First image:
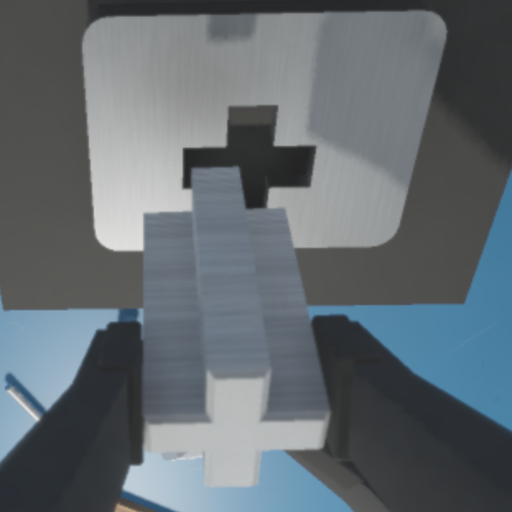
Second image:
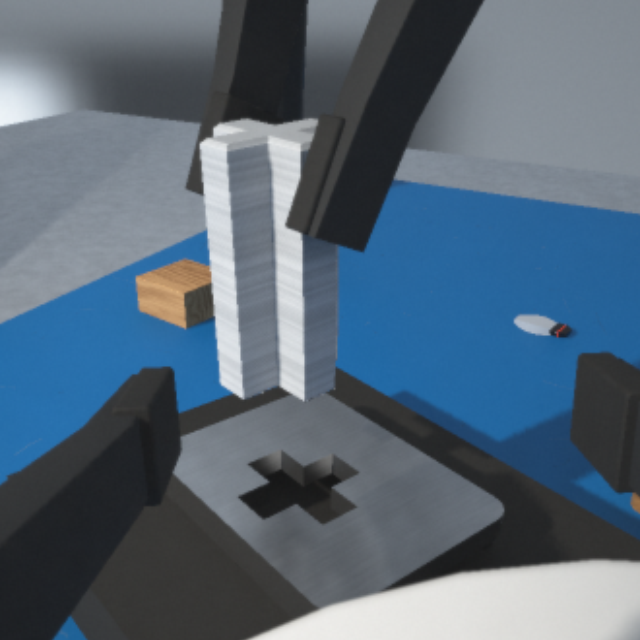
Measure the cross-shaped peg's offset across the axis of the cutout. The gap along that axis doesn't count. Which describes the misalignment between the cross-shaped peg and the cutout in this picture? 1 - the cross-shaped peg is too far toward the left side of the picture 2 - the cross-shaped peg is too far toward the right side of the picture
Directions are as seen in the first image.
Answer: 1

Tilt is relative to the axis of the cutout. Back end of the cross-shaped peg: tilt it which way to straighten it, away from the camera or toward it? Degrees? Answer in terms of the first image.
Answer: Toward the camera, 2°

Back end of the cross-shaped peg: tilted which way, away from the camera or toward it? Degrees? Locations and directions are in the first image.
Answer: Away from the camera, 2°

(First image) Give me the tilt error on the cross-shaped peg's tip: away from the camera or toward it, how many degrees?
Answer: Toward the camera, 2°

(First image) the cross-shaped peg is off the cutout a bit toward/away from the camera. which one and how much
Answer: toward, 4.0 mm
